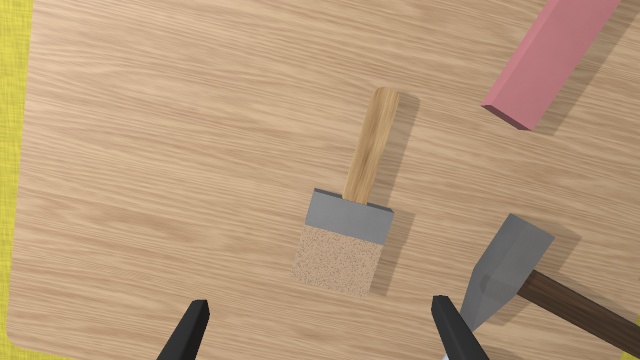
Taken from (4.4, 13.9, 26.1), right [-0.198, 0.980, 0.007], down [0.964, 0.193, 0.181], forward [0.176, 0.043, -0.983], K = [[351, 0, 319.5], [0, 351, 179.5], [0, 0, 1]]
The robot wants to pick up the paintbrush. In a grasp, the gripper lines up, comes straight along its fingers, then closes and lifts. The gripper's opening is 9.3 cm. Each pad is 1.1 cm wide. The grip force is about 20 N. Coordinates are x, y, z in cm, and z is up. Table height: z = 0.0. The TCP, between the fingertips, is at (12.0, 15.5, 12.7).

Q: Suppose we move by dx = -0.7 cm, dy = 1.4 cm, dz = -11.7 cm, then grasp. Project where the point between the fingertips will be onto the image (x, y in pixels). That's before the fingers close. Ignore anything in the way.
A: (339, 216)

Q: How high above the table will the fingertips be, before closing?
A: 0.9 cm

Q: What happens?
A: It's held firmly, and lifts cleanly.
